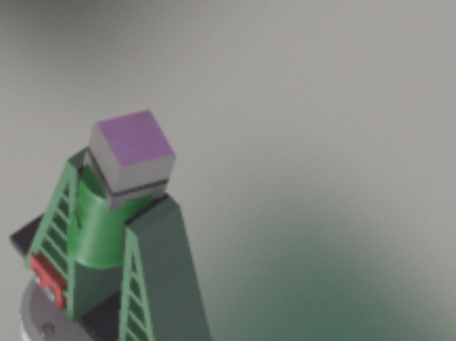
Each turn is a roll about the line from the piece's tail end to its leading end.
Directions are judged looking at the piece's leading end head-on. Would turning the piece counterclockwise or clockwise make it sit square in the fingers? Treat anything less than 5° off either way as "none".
Counterclockwise
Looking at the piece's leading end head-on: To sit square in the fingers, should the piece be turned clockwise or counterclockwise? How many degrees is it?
14° counterclockwise
